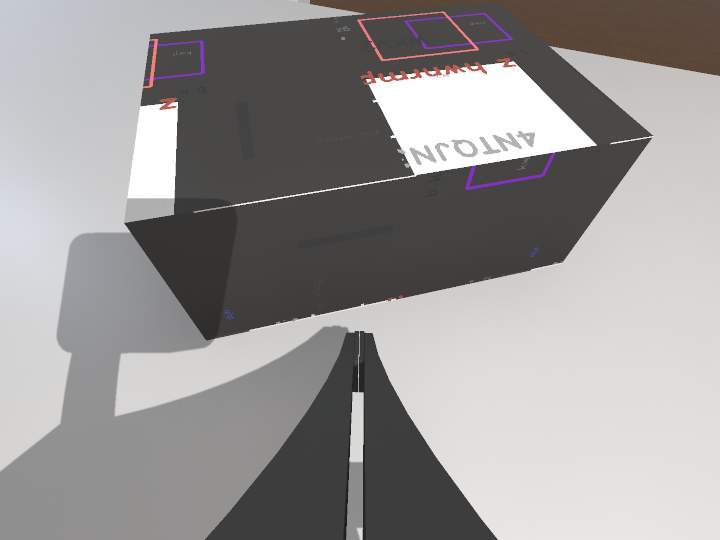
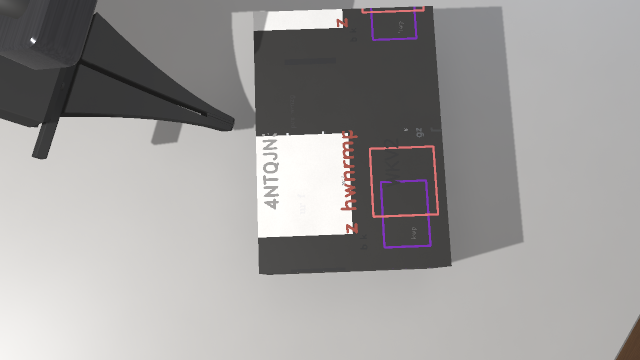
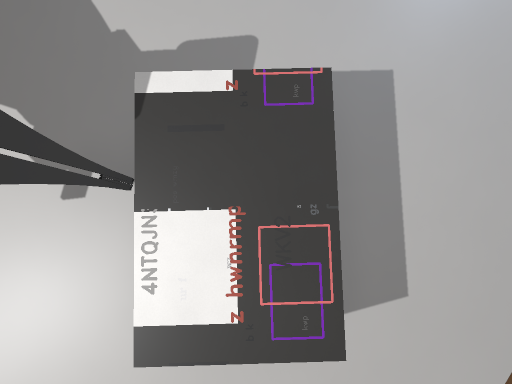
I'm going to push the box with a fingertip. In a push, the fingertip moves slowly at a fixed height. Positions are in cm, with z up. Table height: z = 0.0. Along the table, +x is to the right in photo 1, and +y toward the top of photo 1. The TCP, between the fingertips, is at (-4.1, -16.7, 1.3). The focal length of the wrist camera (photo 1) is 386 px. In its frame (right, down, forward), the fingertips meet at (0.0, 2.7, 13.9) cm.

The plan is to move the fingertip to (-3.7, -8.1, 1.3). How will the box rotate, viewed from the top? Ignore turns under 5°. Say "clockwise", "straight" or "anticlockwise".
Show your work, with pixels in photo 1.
The push goes from (359, 344) to (365, 184).
In photo 1, it goes mostly up.
The center of mass is at (365, 154). Projected to the push's height, it's at (364, 190).
The push's line passes through the center of mass.
Pushing up, through the center of mass, slides it with almost no turn.
Answer: straight

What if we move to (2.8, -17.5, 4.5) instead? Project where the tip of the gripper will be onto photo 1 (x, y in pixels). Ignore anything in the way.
(602, 325)
